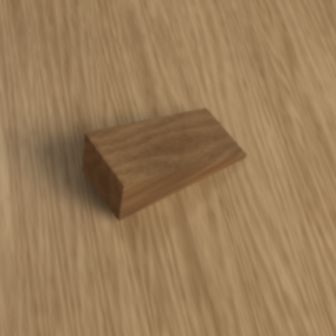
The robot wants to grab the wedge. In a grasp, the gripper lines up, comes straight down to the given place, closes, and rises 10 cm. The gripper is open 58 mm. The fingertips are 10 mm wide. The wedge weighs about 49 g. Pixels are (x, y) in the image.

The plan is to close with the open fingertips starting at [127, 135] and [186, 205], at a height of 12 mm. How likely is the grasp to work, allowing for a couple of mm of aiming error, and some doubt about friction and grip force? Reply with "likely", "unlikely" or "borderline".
borderline
